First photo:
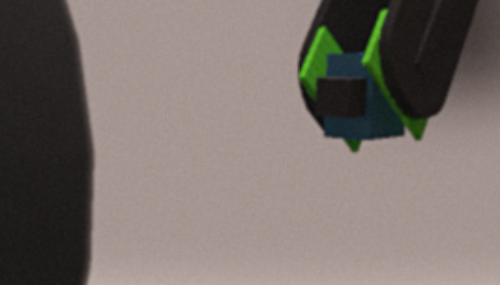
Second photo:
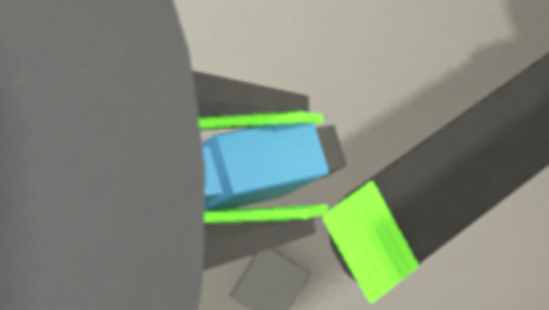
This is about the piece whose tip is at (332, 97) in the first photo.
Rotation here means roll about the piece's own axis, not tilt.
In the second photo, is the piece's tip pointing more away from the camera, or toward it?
Away
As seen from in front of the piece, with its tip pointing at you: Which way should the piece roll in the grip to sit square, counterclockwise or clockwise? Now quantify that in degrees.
Counterclockwise, 14°
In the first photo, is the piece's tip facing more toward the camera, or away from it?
Toward
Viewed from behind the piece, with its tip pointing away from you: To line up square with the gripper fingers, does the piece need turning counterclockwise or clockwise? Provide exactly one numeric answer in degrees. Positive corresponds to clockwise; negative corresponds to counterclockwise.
14
